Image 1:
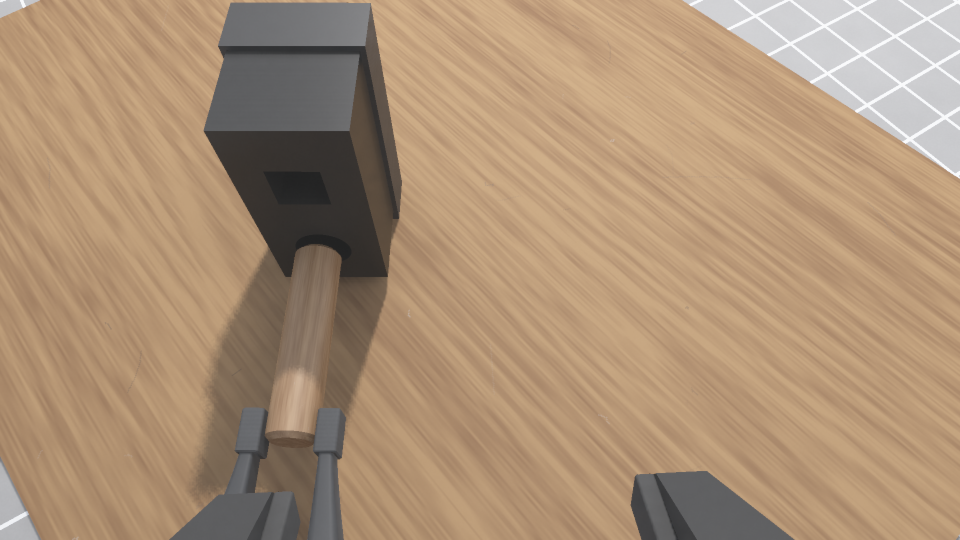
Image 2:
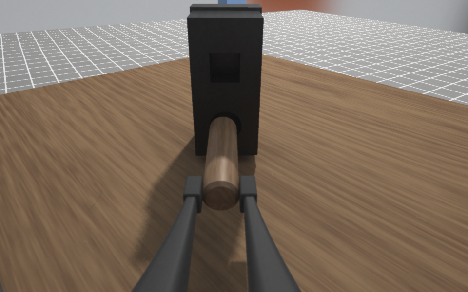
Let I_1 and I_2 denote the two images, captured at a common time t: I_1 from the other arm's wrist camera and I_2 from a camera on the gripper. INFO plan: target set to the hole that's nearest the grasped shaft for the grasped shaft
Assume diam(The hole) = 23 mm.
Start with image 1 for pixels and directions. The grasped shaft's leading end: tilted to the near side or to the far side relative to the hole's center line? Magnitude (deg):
0.0°
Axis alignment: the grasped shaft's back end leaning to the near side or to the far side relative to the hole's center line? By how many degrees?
0.0°
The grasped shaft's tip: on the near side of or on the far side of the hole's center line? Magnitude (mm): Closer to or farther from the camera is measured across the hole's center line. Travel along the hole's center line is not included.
0.6 mm to the far side
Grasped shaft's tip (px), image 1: (319, 253)
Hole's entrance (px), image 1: (323, 249)
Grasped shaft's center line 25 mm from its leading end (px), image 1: (311, 307)
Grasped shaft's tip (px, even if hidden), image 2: (223, 127)
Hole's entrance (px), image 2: (225, 126)
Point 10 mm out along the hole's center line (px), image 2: (225, 132)
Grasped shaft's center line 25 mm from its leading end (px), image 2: (222, 145)
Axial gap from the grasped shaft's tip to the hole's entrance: 1.9 mm
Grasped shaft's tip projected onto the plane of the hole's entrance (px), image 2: (223, 126)
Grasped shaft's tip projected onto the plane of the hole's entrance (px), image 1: (319, 249)
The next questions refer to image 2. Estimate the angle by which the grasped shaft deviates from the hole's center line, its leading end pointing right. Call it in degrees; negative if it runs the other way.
0.0
